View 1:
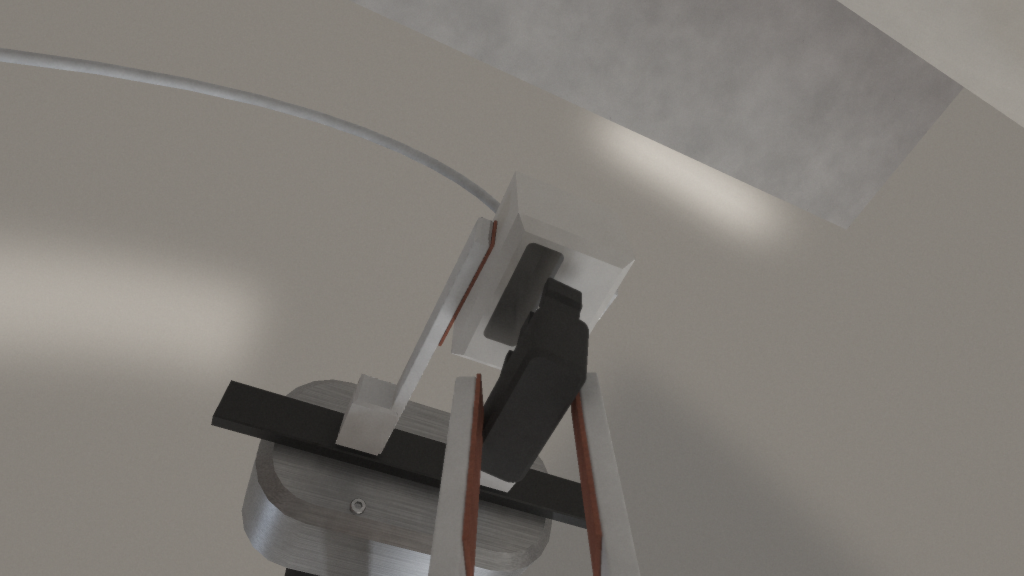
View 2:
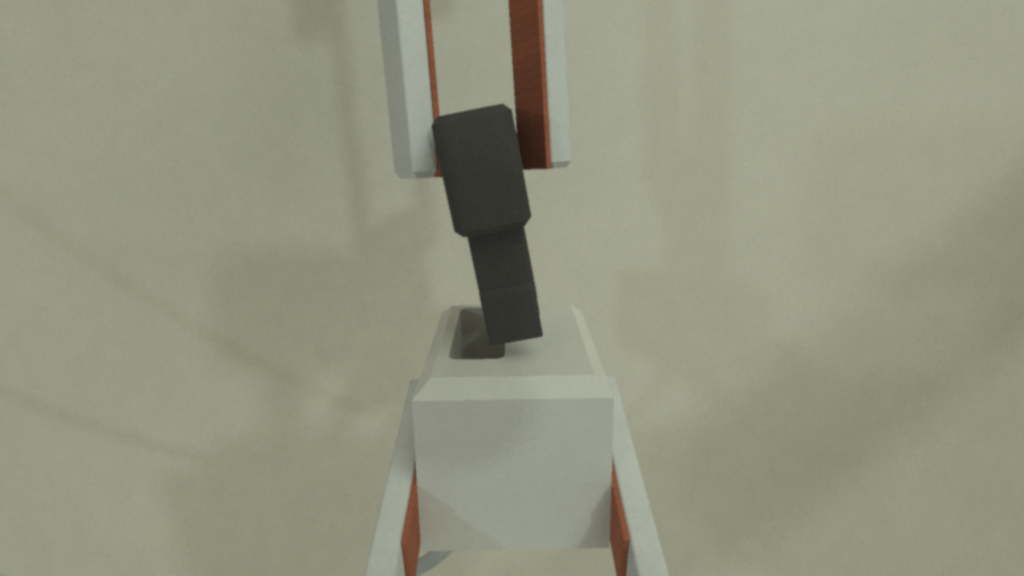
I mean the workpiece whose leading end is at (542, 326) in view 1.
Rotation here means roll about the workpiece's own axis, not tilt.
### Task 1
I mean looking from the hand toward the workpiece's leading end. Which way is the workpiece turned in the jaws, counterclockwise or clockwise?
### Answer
Clockwise

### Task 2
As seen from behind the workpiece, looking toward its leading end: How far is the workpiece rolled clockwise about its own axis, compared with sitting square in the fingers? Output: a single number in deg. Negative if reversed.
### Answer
+26.4

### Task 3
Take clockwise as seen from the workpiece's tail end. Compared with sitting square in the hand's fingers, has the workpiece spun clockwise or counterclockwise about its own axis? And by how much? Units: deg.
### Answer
Clockwise, 26.4°
